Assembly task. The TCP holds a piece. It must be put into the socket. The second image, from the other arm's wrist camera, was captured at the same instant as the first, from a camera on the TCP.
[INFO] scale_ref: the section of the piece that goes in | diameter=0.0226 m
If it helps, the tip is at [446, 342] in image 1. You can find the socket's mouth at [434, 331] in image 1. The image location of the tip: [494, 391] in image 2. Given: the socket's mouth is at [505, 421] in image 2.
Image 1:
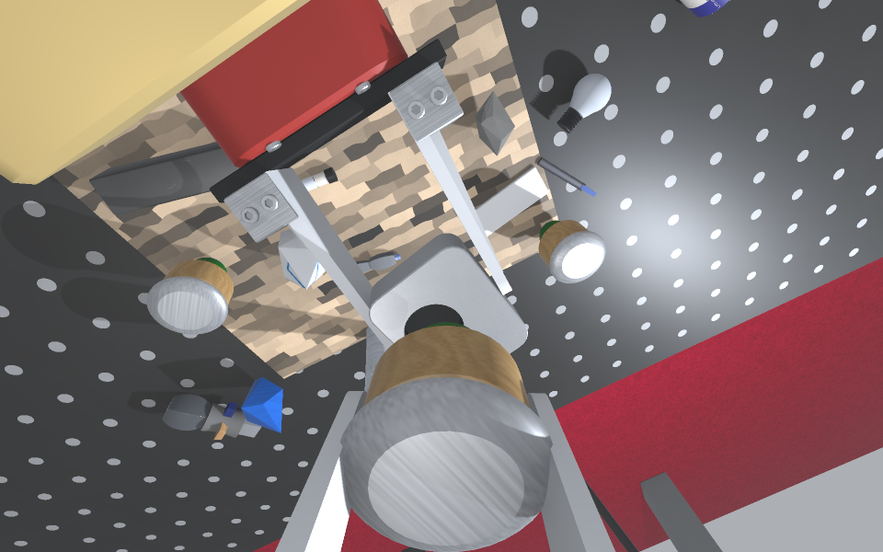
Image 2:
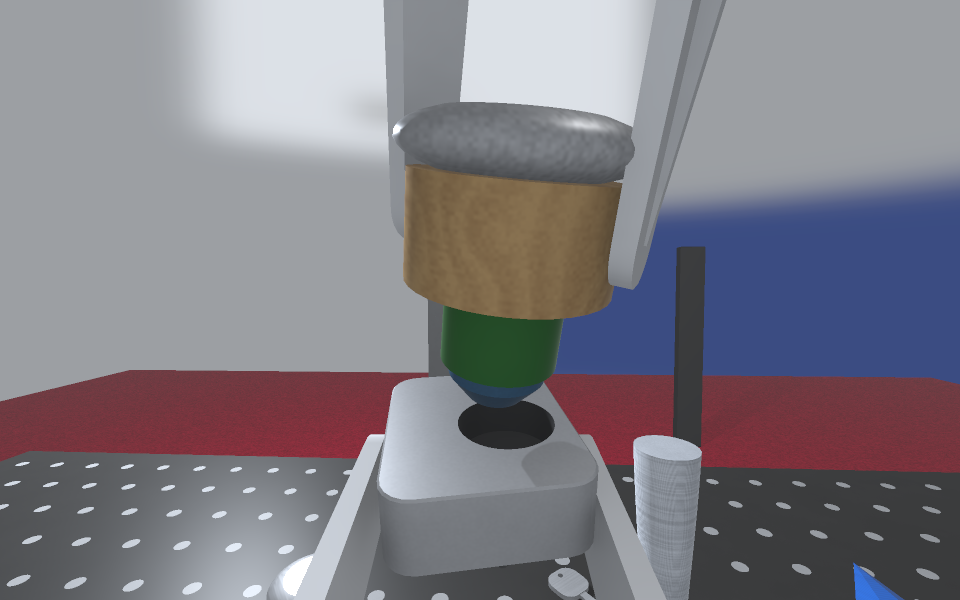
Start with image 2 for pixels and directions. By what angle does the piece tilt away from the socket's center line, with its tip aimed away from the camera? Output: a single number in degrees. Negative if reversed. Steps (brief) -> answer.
If it were straight, the piece would be seen about 64° from end-on
It's seen about 58° from end-on
Its tail end leans 64 - 58 = 6° nearer to the camera, so its tip points further from the camera
=> 6
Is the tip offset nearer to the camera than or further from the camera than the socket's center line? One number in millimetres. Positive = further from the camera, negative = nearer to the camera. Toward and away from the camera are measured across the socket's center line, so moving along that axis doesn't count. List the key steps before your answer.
Image 2: tip at [494, 391], socket at [505, 421]
Image 1: tip at [446, 342], socket at [434, 331]
Let g be the gap along the axis, d the offset away from image 2's camera, and s the offset to the right in image 2
s ≈ -2.8 mm
In image 2 it looks 6.8 mm out along the axis: 0.87 g + 0.5 d + 0.01 s = 6.8
In image 1 it looks 5.0 mm out along the axis: 0.53 g + 0.8 d + 0.26 s = 5.0
Solving: g = 6.0 mm, d = 3.2 mm
=> 3.2
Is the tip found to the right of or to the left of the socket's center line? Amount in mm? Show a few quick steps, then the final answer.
Tip at [494, 391], socket at [505, 421]
Gap along the axis ≈ 6.2 mm
Pushed straight in, it lands at [494, 414]
Its miss has a component of 11.7 px to the left
Scale that way ≈ 4.16 px/mm
Offset = 11.7 / 4.16 = 2.8 mm
=> left, 2.8 mm
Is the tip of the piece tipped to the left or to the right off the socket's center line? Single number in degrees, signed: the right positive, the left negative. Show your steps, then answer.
Tip at [494, 391]
50 mm back along its center line: [518, 175]
If it were straight, that would be at [492, 175]
The difference has a component of 25.1 px to the right
At about 4.85 px/mm, that's 25.1 / 4.85 = 5.2 mm
Its tail end leans asin(5.2 / 50) = 6° that way, so its tip points to the left
=> -6
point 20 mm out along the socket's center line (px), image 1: [441, 363]
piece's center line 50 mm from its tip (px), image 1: [446, 451]
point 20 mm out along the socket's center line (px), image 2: [506, 341]
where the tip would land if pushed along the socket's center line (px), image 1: [444, 333]
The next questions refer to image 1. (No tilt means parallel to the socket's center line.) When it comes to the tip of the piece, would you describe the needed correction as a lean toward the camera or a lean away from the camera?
Toward
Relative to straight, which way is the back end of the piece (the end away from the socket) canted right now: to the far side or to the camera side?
Camera side
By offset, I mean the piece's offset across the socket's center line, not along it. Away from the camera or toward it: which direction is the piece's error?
Away from the camera.
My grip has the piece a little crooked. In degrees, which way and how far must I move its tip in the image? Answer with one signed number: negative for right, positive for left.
7°
